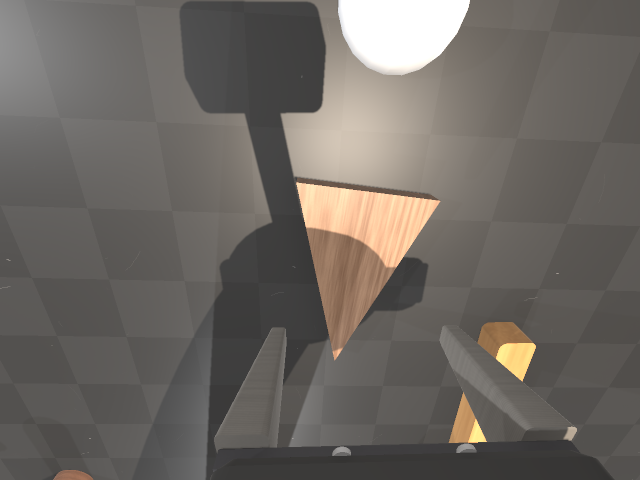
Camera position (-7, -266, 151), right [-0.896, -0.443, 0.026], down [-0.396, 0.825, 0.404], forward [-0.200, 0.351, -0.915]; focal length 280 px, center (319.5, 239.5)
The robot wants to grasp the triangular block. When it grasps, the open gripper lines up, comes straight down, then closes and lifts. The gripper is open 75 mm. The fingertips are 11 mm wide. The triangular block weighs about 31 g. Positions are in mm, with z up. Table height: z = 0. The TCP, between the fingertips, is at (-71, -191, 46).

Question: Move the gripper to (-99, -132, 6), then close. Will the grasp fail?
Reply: Yes.
